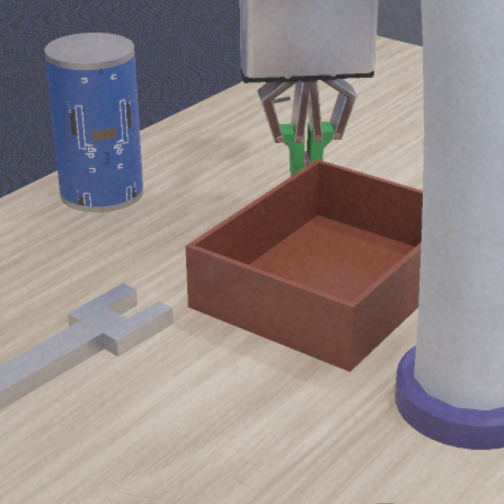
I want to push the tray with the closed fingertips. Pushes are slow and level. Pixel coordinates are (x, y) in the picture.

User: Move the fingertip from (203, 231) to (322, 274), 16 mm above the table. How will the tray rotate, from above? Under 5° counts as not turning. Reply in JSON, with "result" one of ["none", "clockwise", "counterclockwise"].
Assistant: {"result": "counterclockwise"}
